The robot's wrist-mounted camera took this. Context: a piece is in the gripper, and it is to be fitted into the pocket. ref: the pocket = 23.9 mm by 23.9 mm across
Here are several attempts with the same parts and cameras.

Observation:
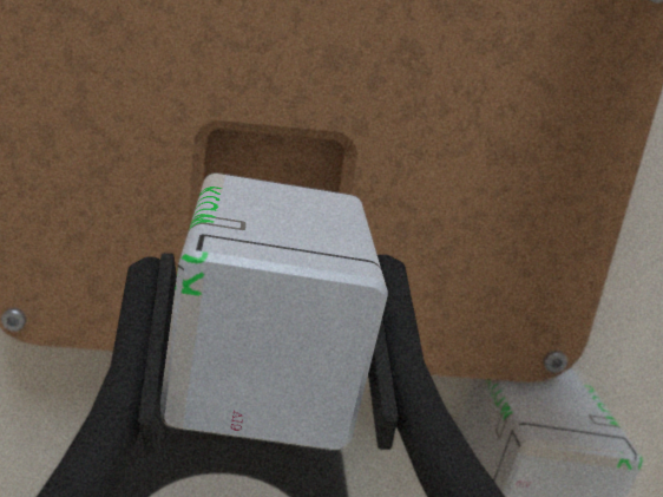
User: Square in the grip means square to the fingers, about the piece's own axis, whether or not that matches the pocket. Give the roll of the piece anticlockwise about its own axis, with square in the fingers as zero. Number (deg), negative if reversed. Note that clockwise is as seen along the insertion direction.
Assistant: -10
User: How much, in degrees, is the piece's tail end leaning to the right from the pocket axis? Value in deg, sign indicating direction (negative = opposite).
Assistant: -1
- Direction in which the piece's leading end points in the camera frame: [0.00, -0.38, 0.93]

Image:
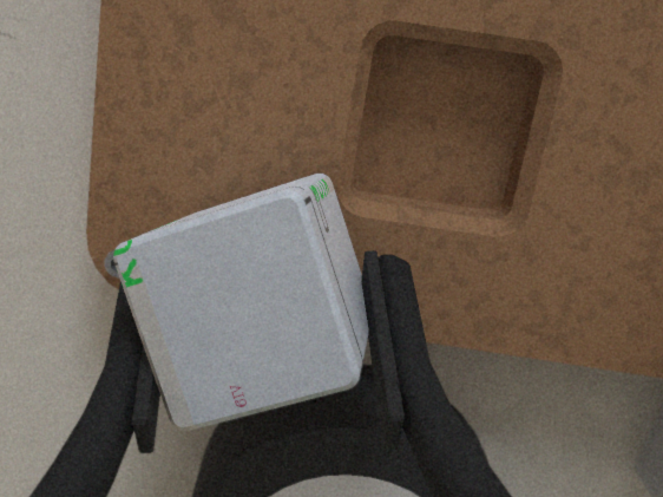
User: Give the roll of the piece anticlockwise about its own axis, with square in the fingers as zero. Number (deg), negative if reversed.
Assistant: 18
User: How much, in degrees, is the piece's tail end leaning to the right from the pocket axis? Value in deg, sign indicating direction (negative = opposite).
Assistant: -6
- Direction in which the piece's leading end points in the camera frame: [0.17, -0.15, 0.97]

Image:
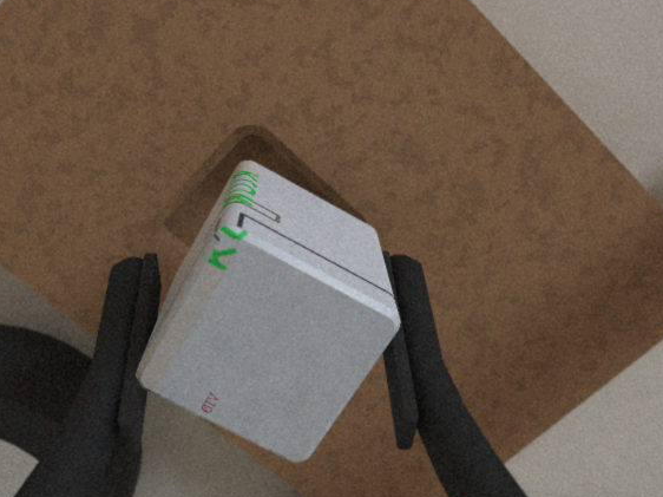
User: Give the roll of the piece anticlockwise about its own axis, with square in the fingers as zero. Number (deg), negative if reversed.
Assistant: -30
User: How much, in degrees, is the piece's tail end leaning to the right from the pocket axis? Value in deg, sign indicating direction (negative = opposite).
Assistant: -2
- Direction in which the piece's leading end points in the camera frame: [0.03, -0.34, 0.94]

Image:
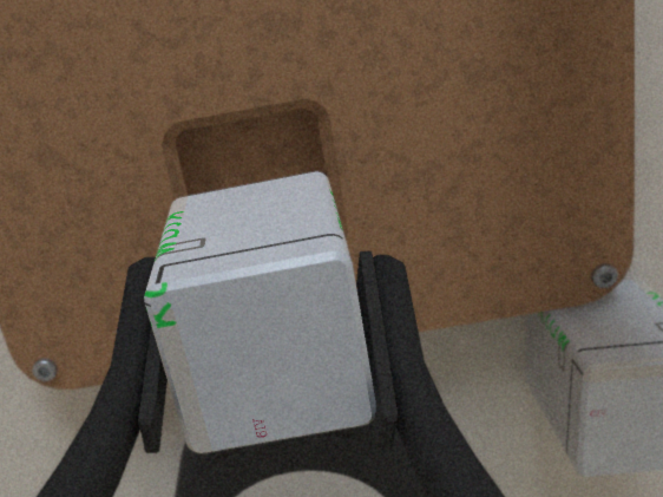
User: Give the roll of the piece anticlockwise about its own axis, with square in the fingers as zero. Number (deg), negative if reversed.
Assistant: 11
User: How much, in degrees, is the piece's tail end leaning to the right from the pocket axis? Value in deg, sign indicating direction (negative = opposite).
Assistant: 1
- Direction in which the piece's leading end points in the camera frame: [-0.03, -0.39, 0.92]

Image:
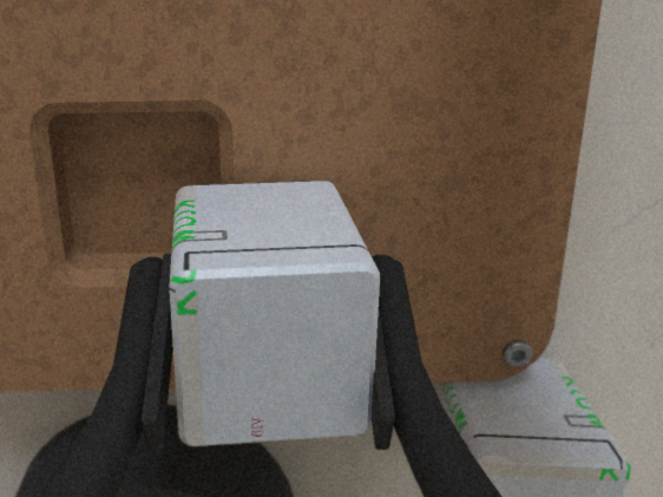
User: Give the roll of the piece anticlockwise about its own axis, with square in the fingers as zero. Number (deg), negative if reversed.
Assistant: 0
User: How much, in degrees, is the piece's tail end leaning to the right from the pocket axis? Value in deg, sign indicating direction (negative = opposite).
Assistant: 5
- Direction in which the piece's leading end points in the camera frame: [-0.10, -0.39, 0.92]

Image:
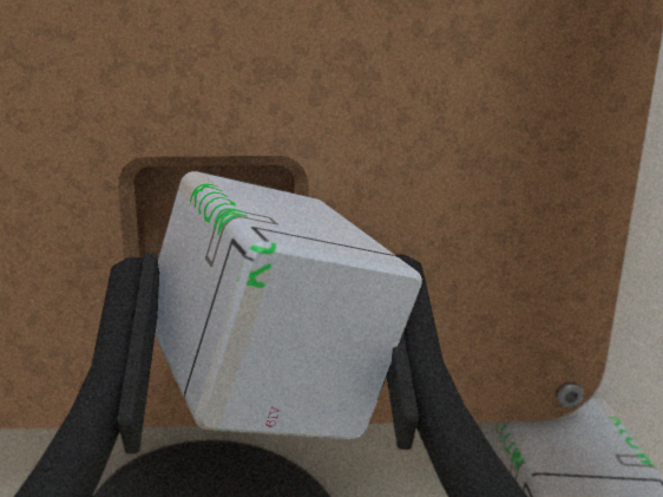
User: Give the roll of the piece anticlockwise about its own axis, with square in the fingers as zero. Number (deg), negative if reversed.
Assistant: -19
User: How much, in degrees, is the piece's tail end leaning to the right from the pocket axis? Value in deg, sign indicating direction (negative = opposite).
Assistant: 20
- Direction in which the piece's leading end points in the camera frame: [-0.36, -0.34, 0.87]

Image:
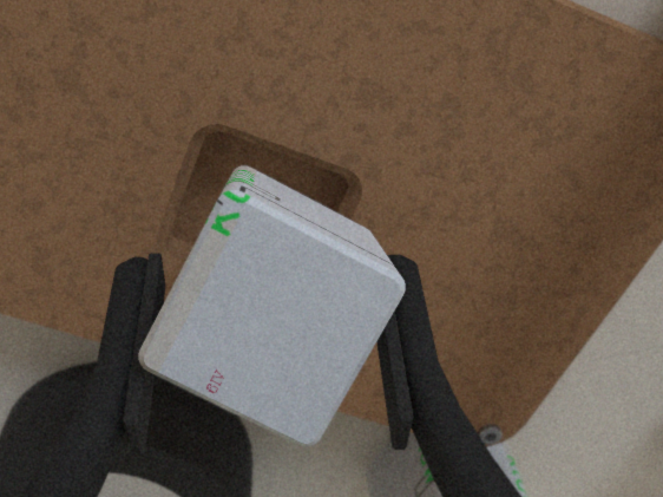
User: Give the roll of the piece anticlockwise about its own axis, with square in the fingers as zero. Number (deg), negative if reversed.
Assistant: -28
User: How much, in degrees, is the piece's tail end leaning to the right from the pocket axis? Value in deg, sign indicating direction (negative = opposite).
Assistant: -1
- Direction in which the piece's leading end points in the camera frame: [-0.01, -0.19, 0.98]
